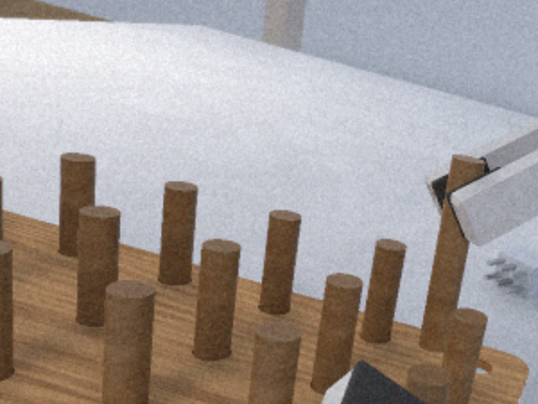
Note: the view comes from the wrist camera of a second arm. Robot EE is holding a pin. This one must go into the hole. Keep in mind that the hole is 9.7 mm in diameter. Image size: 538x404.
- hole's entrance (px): [477, 365]
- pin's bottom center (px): [434, 345]
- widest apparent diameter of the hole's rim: 31 px
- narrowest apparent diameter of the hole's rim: 15 px
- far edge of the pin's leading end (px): [436, 339]
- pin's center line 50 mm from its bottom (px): [464, 183]
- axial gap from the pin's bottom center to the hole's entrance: 7.5 mm
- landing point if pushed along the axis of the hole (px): [429, 367]
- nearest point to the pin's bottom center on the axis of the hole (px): [482, 344]

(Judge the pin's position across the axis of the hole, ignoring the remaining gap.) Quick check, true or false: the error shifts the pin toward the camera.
True

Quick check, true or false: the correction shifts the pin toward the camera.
False
